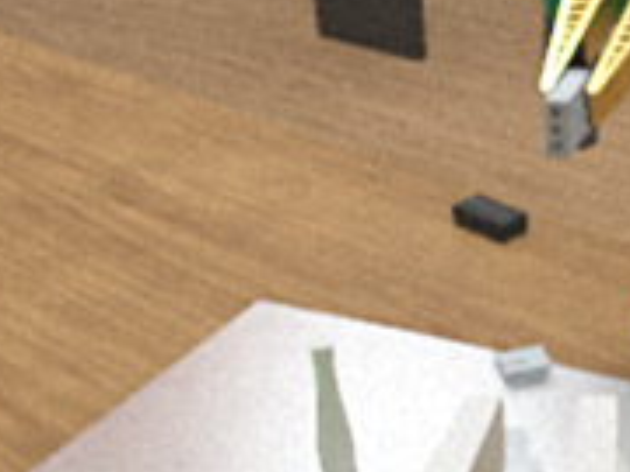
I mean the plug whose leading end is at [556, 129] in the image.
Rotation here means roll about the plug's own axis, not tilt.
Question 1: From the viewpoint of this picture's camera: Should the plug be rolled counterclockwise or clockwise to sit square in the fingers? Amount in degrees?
4° counterclockwise
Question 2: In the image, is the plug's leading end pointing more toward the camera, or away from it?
toward
